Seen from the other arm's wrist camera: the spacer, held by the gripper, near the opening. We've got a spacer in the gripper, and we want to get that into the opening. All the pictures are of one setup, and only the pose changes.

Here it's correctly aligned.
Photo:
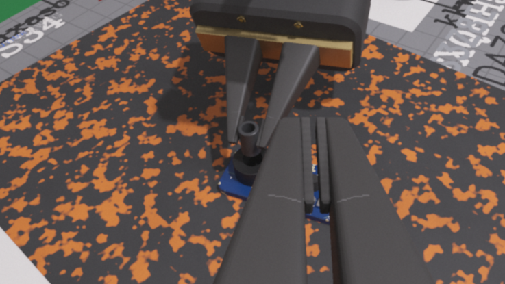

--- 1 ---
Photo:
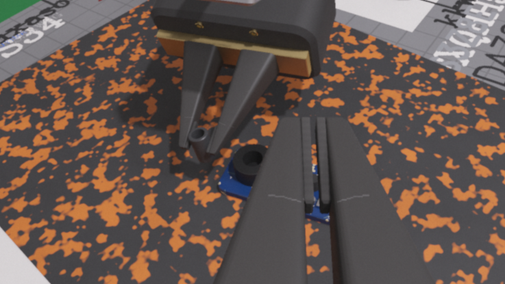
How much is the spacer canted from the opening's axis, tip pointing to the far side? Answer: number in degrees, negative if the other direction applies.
-4
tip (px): (207, 155)
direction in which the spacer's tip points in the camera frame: [0.19, 0.72, 0.67]

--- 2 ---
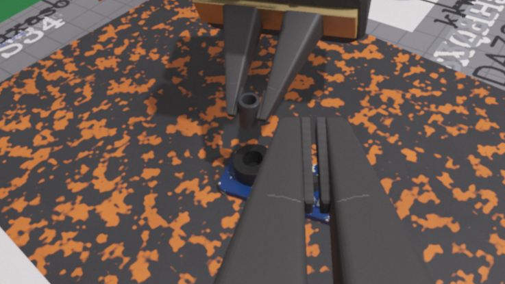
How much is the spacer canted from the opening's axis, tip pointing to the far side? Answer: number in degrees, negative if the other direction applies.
2
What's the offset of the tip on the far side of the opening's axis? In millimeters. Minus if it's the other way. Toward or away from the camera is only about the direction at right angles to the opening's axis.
2.2
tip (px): (249, 122)
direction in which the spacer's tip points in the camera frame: [-0.04, 0.67, 0.74]

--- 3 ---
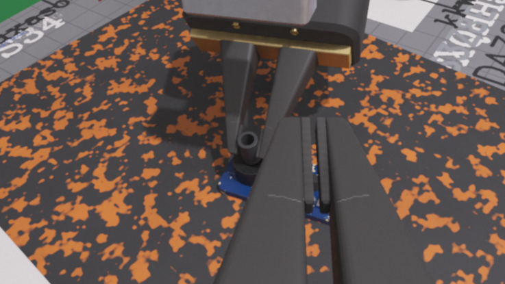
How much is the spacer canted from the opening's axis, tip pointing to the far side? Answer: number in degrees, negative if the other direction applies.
9
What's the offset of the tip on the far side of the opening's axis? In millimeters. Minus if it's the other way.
-0.1
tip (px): (251, 156)
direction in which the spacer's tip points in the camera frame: [0.09, 0.57, 0.82]

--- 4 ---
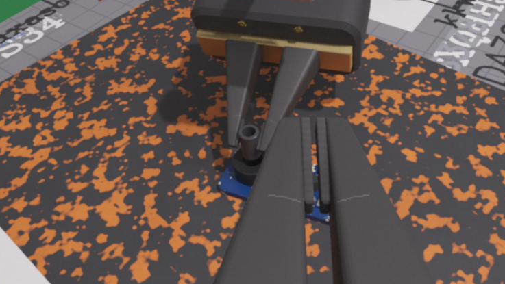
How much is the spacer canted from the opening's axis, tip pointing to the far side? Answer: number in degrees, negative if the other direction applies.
0
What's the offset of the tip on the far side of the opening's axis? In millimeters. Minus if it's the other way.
0.1
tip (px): (251, 152)
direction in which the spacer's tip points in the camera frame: [0.05, 0.70, 0.72]

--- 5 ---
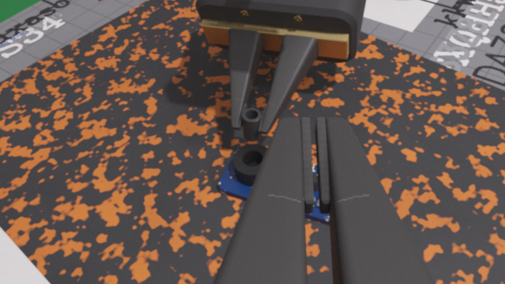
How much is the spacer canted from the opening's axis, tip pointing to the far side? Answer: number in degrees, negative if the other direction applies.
1
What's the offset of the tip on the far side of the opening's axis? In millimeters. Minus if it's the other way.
18.5
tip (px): (252, 134)
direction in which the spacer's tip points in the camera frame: [-0.02, 0.69, 0.73]
